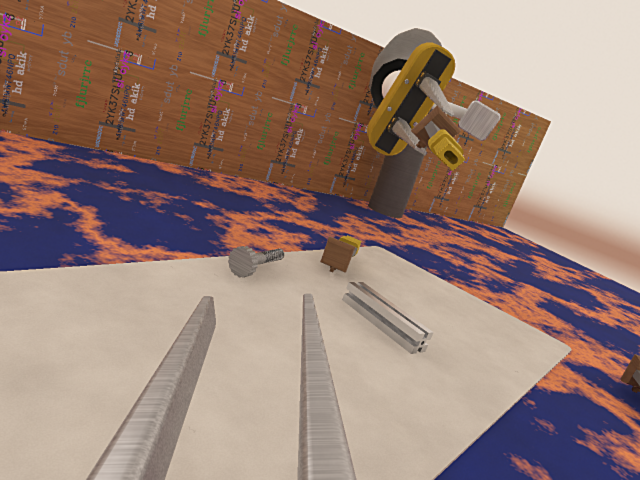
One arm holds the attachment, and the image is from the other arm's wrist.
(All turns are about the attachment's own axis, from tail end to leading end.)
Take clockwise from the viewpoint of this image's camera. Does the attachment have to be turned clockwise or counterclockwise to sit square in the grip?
Counterclockwise
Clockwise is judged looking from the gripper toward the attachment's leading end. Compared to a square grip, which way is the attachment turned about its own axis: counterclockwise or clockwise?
Counterclockwise
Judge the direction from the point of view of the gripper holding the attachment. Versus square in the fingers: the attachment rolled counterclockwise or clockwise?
Counterclockwise
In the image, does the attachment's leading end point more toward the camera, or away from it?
Toward
